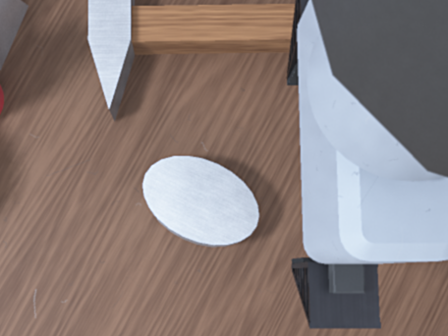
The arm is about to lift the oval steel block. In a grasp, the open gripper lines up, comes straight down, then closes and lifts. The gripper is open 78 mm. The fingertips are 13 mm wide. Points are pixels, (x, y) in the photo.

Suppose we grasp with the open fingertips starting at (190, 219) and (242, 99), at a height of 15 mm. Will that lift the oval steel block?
No
